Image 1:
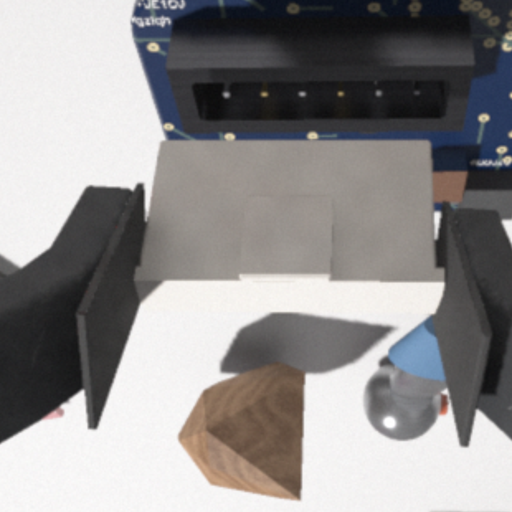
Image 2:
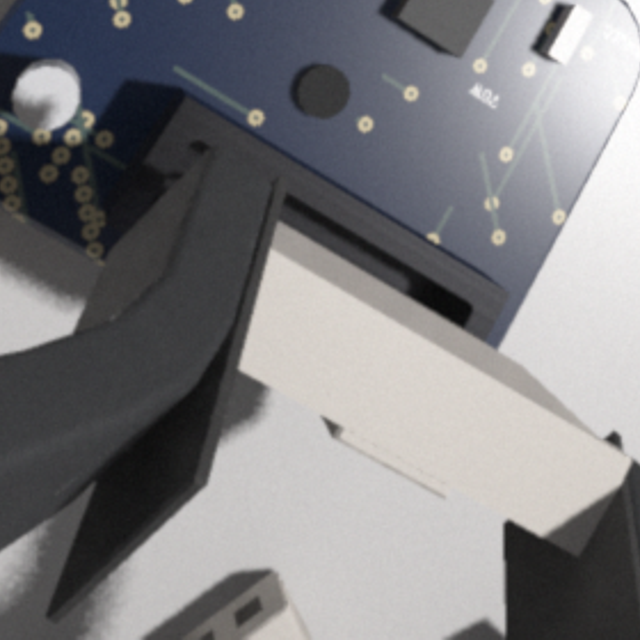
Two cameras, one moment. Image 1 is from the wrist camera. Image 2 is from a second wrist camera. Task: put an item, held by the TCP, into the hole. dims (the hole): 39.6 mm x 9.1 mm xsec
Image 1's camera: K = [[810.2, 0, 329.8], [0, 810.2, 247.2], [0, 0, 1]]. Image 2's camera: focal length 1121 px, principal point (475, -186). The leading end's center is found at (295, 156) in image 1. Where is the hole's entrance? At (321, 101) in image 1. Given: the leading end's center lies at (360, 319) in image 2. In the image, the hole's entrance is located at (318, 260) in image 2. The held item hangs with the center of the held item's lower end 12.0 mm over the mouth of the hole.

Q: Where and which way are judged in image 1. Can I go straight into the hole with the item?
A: Not yet. Shift the item 3.6 mm to the right and 1.3 mm away from the viewer. Then guide it straight in.
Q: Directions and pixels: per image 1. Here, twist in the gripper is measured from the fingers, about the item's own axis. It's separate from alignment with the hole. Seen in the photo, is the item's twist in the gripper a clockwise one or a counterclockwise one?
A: It's a counterclockwise twist.
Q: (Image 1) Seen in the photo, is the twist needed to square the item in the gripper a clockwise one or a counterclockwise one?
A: It's a clockwise twist.
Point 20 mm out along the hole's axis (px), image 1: (318, 207)
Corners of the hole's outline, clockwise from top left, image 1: (190, 82), (451, 79), (445, 118), (200, 121)
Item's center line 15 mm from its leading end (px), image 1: (291, 244)
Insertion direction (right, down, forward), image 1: [0.01, -0.86, 0.51]
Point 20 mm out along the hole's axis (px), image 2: (358, 313)
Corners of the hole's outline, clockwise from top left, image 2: (194, 136), (476, 305), (437, 379), (146, 210)
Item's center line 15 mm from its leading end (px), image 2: (399, 371)
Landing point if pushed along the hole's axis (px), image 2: (336, 287)
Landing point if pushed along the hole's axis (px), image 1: (298, 94)
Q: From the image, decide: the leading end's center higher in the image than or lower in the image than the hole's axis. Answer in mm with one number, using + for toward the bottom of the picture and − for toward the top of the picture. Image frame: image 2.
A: 3.1
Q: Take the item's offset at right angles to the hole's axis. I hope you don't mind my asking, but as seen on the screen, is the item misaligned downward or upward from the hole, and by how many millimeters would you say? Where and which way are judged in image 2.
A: Downward, 3.1 mm
